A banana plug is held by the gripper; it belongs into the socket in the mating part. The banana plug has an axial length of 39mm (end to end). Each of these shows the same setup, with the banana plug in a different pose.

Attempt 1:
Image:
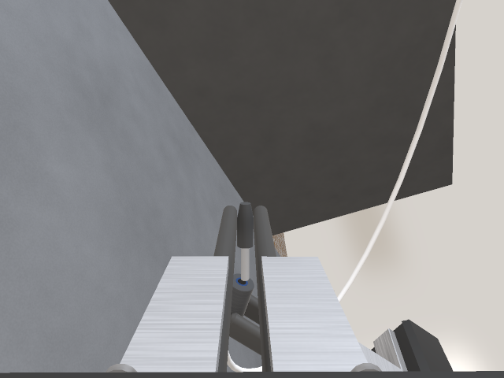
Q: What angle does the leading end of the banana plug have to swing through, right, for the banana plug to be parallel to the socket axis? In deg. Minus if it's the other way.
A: -18
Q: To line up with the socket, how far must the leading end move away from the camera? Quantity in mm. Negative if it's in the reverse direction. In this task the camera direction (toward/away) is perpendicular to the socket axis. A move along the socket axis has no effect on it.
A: 8.8

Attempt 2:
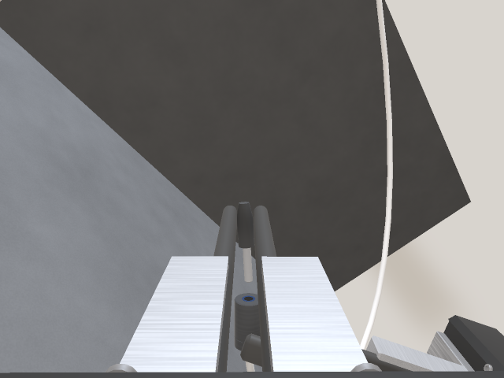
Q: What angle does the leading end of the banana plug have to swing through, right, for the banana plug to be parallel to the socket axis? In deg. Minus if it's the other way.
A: -4
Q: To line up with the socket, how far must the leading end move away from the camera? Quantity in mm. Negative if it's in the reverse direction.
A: -1.1
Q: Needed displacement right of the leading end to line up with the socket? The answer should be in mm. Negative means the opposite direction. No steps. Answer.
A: 0.0

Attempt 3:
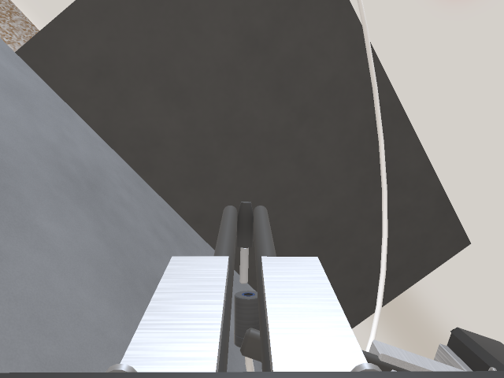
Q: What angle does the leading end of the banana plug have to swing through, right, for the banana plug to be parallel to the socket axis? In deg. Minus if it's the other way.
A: 1
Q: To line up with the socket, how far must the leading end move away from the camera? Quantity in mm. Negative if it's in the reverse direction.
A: 5.0
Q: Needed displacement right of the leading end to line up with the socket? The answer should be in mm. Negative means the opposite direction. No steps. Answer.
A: 2.3

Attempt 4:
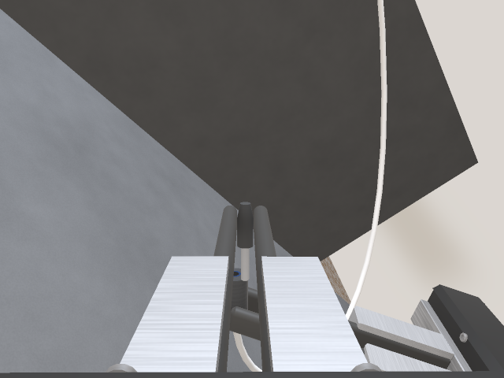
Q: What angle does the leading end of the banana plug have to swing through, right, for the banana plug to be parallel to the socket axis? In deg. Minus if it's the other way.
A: 1
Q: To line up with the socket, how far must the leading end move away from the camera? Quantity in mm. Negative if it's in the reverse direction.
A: 8.0
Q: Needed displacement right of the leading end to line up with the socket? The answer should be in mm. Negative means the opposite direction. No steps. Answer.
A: -5.2

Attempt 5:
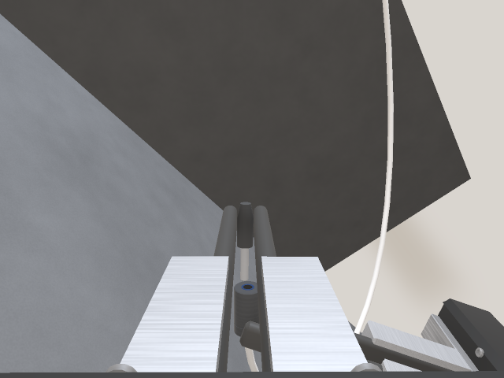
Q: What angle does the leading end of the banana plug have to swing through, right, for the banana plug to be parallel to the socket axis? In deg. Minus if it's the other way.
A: 1
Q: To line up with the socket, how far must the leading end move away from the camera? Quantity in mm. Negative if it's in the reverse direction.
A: 1.0
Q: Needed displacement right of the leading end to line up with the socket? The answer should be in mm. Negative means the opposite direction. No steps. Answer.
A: 1.7

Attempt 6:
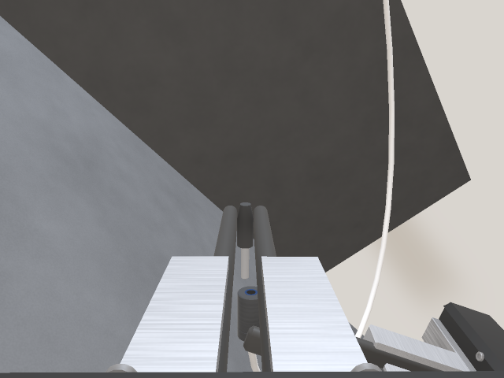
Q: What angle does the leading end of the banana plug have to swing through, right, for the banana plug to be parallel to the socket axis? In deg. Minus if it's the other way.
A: 0
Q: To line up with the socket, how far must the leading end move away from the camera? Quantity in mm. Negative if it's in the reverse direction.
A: 0.1
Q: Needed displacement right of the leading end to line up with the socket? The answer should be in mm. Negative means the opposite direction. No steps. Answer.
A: 3.2
